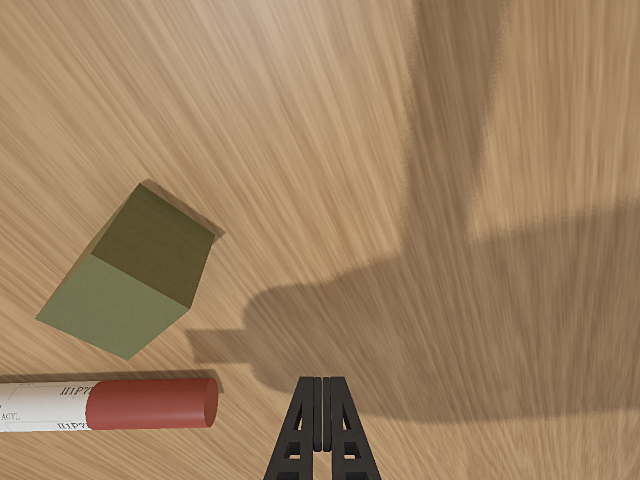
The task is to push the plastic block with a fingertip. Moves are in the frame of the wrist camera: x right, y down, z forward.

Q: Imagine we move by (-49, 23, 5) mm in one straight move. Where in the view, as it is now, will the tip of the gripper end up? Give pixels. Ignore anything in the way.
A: (165, 449)

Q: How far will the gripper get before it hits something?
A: All the way
